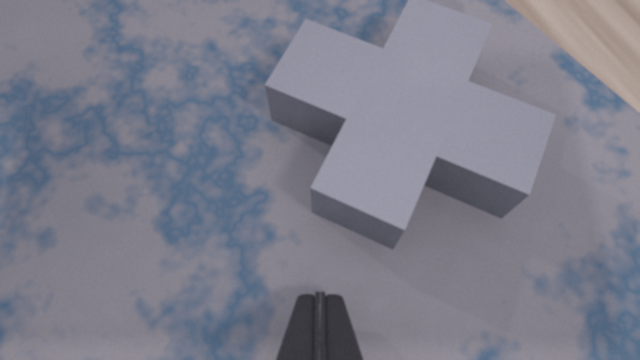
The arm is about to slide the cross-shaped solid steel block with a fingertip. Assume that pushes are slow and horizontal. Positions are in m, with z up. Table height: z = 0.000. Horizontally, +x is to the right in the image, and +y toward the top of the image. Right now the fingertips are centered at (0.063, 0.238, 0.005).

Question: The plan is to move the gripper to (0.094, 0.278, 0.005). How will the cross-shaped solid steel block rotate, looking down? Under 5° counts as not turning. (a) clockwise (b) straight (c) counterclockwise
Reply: c

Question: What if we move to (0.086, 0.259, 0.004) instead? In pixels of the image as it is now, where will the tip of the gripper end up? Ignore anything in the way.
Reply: (401, 229)

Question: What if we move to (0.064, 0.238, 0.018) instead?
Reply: (326, 299)
